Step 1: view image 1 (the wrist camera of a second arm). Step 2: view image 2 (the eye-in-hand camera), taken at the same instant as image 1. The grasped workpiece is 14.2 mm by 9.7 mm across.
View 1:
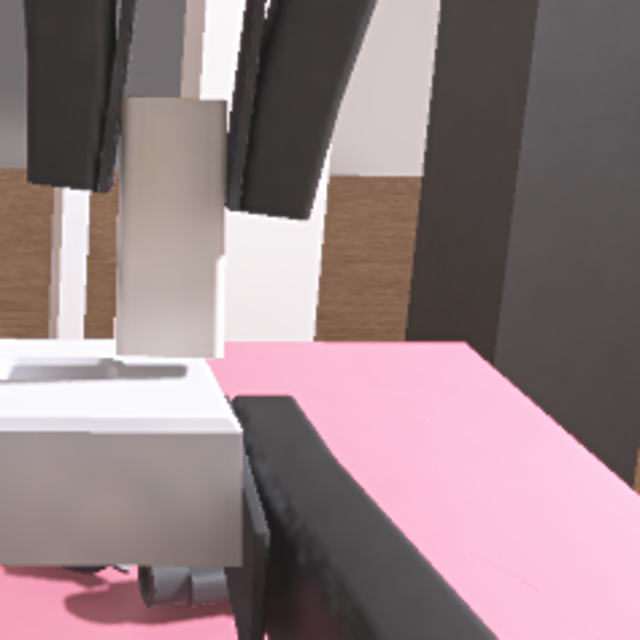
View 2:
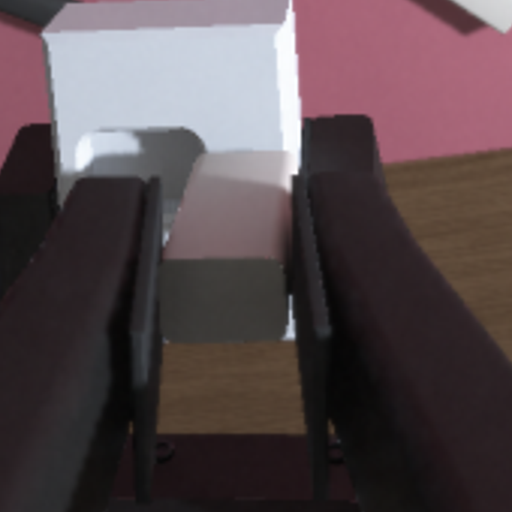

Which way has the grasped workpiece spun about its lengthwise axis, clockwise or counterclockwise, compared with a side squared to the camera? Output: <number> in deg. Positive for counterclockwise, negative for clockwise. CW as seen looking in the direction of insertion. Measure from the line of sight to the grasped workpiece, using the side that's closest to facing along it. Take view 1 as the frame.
4.5
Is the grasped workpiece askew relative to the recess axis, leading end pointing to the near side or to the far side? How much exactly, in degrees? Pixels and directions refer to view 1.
Near side, 3.9 deg
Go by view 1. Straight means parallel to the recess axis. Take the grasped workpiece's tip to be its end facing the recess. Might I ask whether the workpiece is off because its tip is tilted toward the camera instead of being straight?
Yes
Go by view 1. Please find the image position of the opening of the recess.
[56, 367]
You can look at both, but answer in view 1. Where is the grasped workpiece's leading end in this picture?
[167, 353]
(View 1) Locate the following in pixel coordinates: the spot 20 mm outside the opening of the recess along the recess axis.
[57, 220]
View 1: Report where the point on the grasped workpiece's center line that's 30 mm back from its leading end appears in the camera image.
[172, 130]
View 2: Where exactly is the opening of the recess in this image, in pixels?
[143, 175]
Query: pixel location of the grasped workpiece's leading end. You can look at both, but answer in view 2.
[247, 185]
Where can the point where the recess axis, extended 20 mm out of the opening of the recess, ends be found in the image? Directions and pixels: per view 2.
[113, 243]
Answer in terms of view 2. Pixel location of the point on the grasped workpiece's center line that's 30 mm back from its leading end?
[225, 284]
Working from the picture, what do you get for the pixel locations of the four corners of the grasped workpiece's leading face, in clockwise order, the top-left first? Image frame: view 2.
[194, 153], [296, 149], [301, 218], [199, 220]
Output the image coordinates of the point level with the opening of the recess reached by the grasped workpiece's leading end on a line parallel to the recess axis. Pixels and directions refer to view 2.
[249, 178]
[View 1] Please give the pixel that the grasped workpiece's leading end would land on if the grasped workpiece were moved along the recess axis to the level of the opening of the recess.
[167, 370]
